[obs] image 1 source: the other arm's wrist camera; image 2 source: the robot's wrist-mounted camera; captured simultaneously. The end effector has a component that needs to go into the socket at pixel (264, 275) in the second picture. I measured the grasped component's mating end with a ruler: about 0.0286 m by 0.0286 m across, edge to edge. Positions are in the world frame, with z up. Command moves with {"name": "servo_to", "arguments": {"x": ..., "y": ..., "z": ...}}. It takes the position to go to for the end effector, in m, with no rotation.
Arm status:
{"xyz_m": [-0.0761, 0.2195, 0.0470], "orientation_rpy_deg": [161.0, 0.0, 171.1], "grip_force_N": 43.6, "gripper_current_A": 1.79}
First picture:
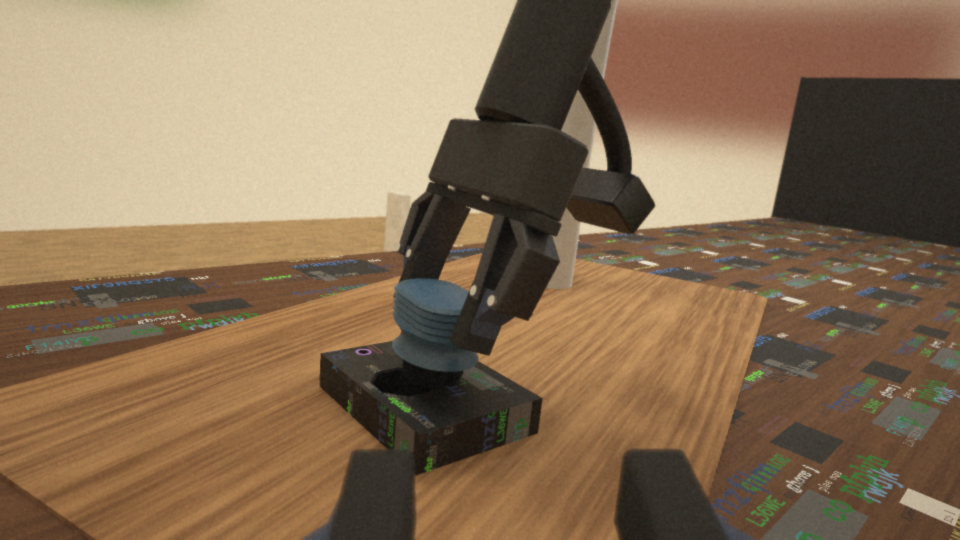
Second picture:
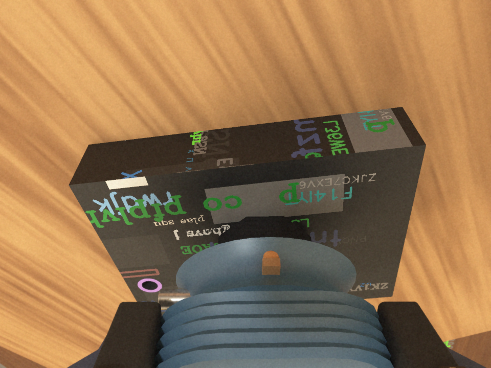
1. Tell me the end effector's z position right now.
0.0470 m
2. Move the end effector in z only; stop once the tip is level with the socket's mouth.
{"name": "servo_to", "arguments": {"x": -0.0761, "y": 0.2195, "z": 0.0468}}
